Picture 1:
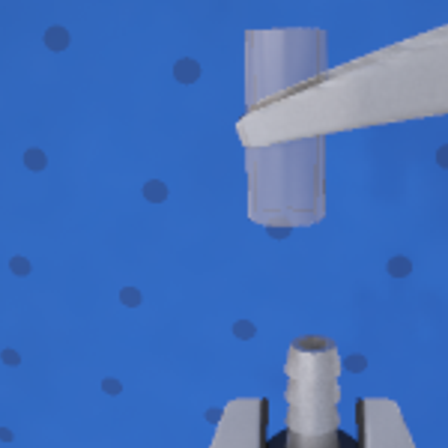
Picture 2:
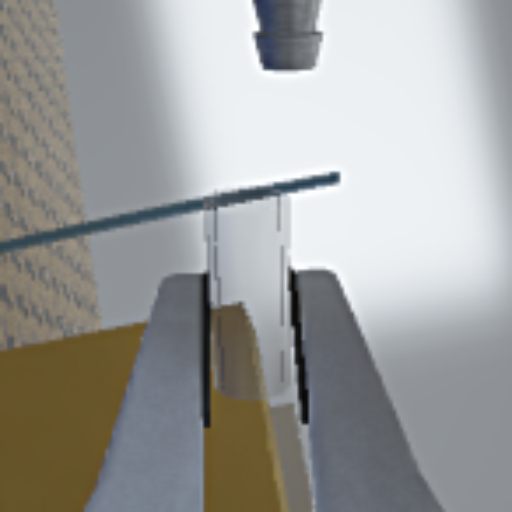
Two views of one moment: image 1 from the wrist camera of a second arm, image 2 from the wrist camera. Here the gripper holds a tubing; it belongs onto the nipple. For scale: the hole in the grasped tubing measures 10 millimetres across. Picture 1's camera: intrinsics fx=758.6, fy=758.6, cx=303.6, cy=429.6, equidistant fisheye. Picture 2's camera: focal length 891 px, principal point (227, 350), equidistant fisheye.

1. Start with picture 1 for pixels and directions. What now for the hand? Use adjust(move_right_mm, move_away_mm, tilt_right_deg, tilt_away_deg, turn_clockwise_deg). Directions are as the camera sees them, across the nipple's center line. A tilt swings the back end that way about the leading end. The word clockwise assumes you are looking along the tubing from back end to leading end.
adjust(4.3, -6.6, 0, 0, 0)
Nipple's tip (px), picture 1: (313, 343)
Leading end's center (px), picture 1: (286, 217)
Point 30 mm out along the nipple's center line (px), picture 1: (314, 165)
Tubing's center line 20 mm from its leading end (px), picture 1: (285, 96)
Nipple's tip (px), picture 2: (288, 67)
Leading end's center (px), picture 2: (246, 197)
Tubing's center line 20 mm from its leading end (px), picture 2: (250, 320)
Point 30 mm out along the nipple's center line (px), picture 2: (292, 270)
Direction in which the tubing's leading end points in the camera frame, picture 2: [-0.04, -0.89, -0.46]
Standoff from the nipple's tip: 20 mm
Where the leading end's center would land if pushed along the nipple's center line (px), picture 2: (241, 63)
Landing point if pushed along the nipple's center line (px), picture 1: (287, 328)
